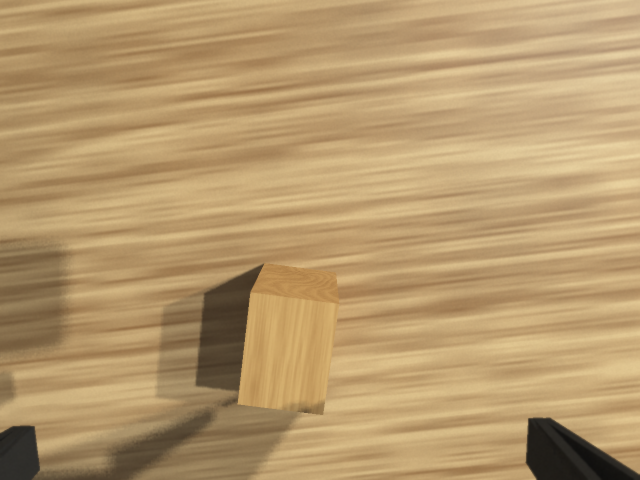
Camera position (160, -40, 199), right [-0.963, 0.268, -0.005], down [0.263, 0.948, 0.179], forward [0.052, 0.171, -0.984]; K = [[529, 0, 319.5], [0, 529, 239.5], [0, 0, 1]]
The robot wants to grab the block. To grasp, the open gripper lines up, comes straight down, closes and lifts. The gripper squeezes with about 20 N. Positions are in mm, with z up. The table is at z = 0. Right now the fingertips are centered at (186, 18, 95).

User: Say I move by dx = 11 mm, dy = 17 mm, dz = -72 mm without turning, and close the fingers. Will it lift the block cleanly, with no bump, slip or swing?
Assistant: Yes.

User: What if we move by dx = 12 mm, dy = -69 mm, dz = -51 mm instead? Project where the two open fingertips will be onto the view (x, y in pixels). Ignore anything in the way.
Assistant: (6, 147) and (369, 140)

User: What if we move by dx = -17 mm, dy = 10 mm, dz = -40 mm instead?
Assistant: (177, 387) and (538, 381)
